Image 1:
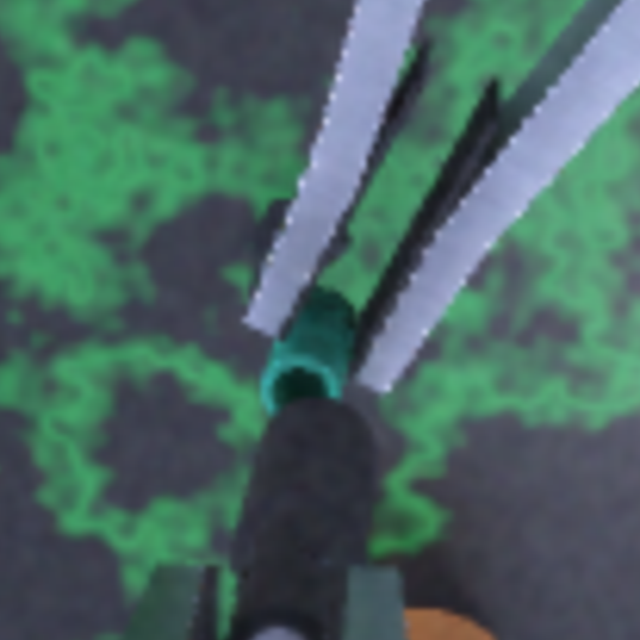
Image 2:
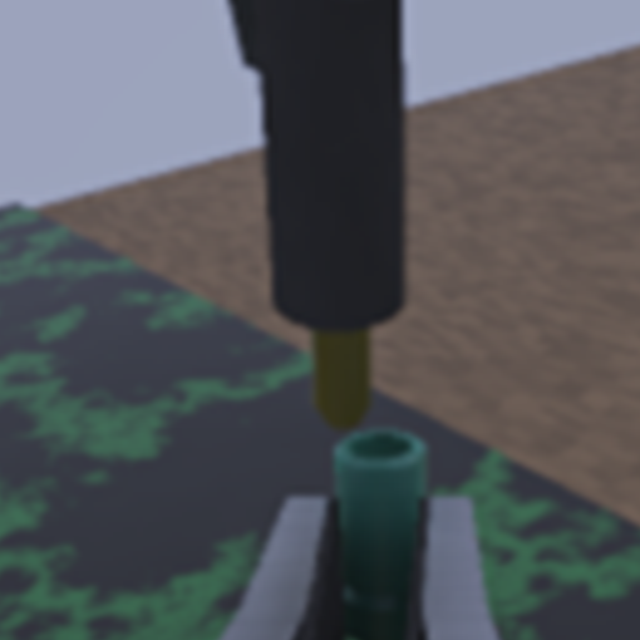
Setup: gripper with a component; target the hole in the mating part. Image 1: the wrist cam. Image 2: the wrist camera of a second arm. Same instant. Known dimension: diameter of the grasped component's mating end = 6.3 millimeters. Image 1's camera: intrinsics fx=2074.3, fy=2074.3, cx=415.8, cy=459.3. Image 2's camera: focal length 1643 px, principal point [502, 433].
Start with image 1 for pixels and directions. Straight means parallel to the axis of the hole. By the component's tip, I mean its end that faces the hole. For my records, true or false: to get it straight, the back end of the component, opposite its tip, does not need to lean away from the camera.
False
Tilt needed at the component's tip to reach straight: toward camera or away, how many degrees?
Toward, 10°
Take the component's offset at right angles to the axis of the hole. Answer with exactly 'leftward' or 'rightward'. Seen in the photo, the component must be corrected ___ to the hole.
leftward
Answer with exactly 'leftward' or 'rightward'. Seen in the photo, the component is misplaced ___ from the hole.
rightward
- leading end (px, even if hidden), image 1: [325, 417]
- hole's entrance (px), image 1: [299, 393]
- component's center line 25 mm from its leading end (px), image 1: [313, 482]
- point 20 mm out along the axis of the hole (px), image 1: [278, 469]
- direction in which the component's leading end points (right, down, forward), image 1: [0.01, -0.31, 0.95]
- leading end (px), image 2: [343, 420]
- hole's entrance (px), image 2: [380, 446]
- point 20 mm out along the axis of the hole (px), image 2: [374, 270]
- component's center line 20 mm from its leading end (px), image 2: [338, 254]
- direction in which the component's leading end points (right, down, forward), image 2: [-0.02, 0.84, 0.55]
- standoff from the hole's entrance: 0.3 cm
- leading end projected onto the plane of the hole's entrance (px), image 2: [344, 447]
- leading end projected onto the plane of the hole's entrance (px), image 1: [328, 406]
